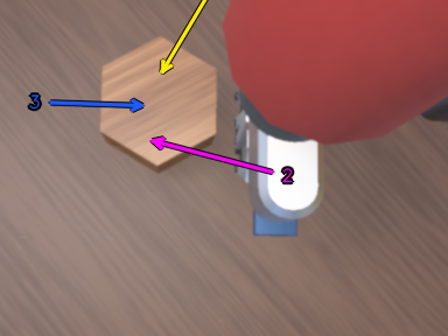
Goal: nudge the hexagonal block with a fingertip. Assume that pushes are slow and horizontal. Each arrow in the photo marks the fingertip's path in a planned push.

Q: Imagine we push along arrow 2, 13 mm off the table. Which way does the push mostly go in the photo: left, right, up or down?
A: left

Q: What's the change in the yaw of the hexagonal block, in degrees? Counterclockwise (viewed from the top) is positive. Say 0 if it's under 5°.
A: -17
